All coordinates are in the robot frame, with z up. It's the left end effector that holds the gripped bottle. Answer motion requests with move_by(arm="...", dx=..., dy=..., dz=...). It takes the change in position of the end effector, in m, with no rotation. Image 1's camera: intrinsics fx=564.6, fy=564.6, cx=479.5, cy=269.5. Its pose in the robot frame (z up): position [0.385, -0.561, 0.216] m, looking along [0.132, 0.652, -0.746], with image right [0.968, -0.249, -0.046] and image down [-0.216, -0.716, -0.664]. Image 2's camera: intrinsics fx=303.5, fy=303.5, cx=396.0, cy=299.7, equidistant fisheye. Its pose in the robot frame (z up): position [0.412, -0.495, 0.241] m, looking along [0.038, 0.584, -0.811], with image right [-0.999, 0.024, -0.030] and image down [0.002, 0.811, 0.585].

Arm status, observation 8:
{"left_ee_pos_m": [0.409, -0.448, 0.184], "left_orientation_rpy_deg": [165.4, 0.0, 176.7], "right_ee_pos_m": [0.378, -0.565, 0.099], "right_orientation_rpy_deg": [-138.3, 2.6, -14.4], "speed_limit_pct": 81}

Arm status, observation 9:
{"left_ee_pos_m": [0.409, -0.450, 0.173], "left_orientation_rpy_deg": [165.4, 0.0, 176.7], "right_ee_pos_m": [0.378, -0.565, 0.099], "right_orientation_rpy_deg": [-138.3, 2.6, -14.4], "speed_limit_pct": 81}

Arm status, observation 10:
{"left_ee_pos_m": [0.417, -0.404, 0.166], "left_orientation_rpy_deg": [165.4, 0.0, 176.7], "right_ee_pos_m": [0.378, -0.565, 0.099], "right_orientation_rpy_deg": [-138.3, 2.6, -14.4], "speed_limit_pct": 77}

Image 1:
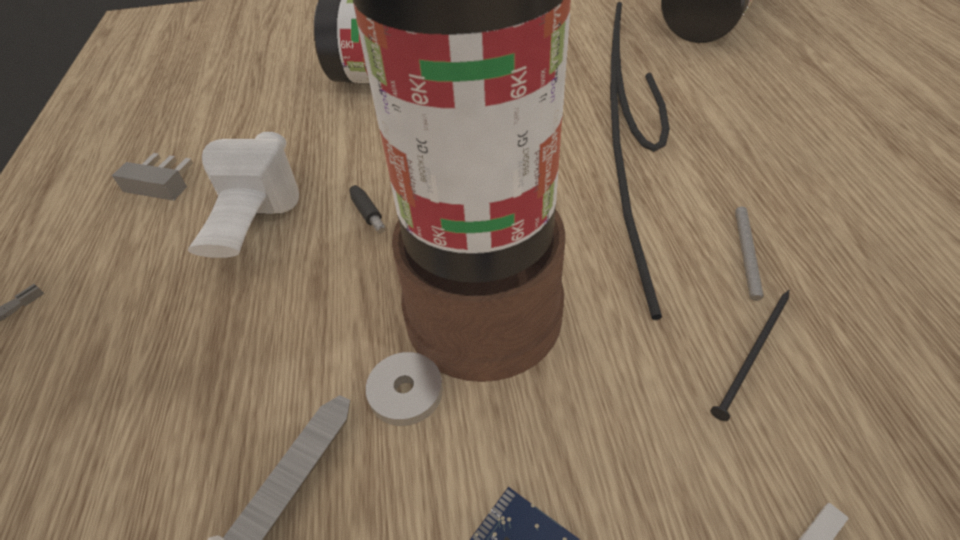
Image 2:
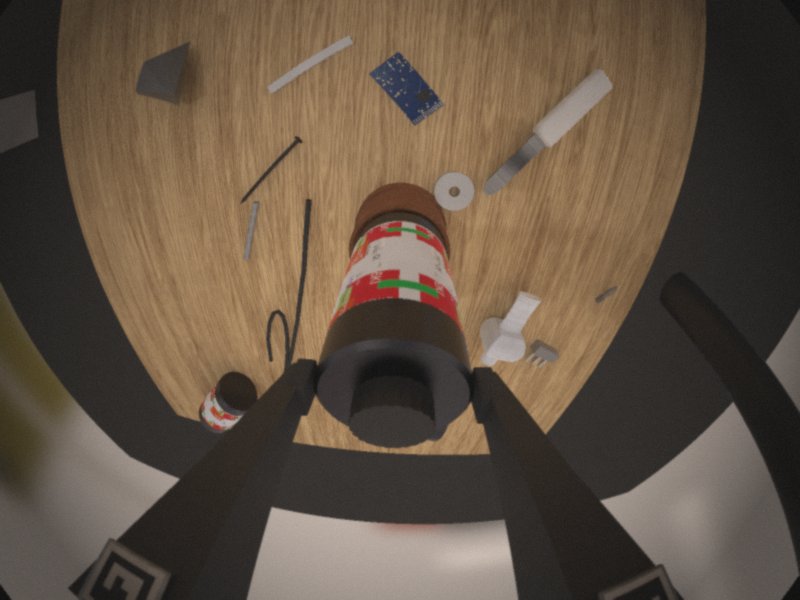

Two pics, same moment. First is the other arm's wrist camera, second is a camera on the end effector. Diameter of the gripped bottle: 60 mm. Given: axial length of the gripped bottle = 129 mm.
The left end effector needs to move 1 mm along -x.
move_by(arm="left", dx=-0.001, dy=0.000, dz=0.000)

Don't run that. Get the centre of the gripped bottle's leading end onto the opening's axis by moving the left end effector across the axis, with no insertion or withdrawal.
move_by(arm="left", dx=0.001, dy=0.003, dz=0.000)

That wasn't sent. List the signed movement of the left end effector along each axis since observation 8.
[0.008, 0.044, -0.018]
